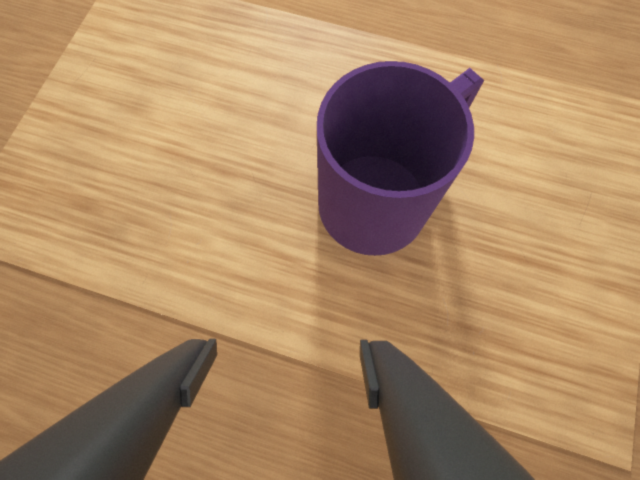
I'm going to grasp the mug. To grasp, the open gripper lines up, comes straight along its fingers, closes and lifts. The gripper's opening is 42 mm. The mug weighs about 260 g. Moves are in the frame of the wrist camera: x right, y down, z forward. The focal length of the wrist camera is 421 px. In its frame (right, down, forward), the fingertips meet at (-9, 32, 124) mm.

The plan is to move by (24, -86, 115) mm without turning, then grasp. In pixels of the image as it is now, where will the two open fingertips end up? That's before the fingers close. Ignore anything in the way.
(308, 144) and (382, 145)

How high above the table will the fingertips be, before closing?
84 mm

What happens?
It's held firmly, and lifts cleanly.

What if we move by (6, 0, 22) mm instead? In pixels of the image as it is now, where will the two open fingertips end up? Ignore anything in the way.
(251, 331) and (372, 331)

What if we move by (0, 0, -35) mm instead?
(177, 388) and (375, 390)
